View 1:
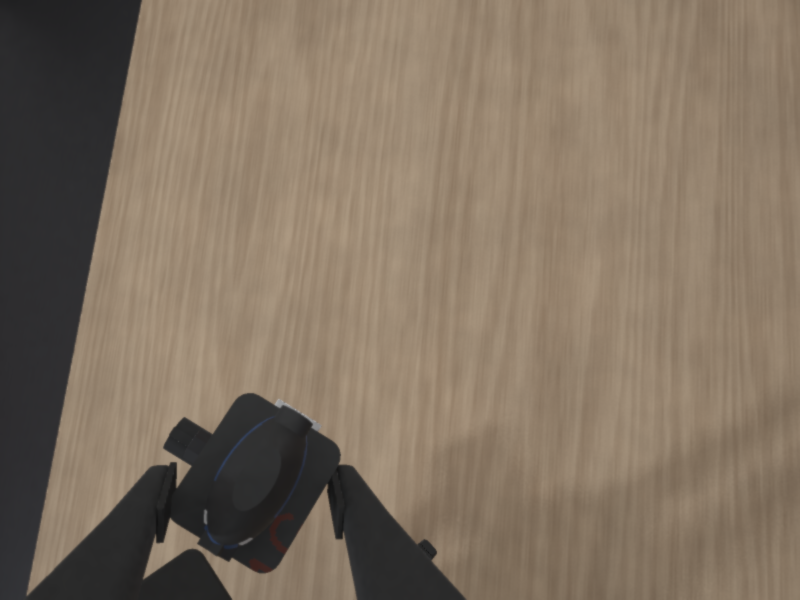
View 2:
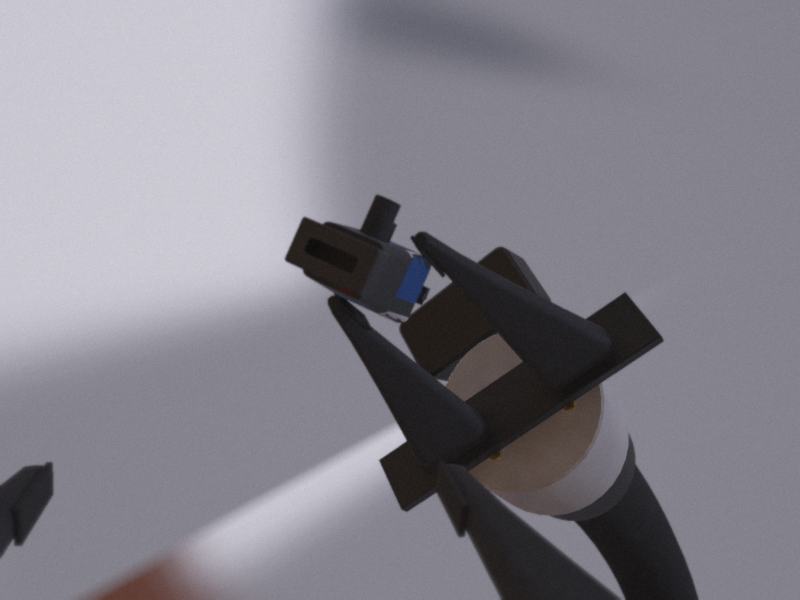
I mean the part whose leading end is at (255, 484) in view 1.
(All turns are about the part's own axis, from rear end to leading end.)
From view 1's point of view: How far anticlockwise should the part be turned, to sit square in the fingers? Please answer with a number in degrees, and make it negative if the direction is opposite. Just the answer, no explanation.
31
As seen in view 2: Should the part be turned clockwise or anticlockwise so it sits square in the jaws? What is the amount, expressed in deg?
Clockwise, 31 deg
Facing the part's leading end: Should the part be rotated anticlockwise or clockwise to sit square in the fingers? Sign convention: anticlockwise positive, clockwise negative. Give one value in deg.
-31
